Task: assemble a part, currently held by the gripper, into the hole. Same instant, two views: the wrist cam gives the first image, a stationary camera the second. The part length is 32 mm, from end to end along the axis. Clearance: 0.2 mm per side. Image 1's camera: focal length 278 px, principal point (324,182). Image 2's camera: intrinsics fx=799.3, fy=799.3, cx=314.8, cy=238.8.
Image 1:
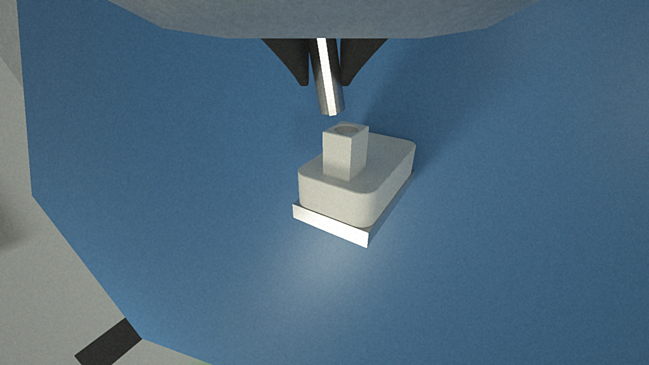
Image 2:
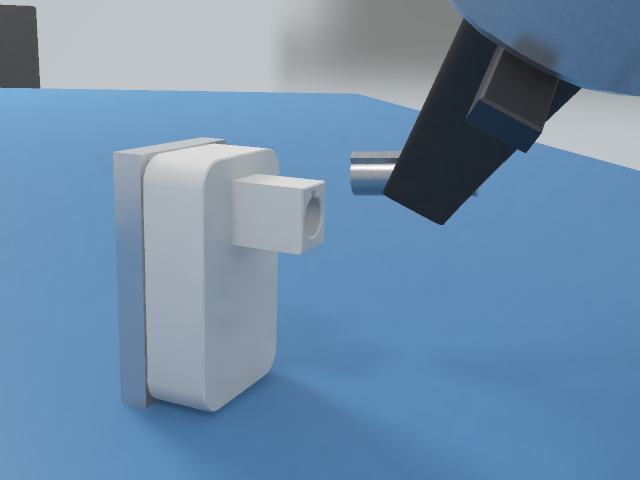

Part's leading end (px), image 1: (332,110)

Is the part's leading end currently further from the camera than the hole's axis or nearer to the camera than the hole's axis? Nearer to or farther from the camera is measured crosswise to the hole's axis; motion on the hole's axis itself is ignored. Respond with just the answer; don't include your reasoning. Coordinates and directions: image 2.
Nearer
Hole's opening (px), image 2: (314,217)

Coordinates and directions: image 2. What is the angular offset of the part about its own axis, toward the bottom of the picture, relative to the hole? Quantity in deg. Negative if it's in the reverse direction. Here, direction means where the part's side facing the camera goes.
32

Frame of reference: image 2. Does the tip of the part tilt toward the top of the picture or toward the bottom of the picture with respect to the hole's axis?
Down

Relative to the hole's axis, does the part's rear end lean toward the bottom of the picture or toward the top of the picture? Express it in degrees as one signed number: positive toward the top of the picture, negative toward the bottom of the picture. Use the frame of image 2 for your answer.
6
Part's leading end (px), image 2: (355,175)
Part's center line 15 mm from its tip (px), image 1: (326,72)
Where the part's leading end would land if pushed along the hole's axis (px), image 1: (332,137)
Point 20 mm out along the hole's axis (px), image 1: (348,84)
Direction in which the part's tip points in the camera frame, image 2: [-0.96, -0.02, 0.29]
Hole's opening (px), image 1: (346,128)

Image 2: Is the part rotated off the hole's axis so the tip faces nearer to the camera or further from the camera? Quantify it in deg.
Nearer, 8 degrees

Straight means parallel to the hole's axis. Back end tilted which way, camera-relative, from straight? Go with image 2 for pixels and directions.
Away from the camera.
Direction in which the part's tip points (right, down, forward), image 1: [0.16, 0.86, 0.49]
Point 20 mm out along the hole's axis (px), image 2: (381,225)
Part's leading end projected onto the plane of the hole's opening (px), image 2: (315,171)
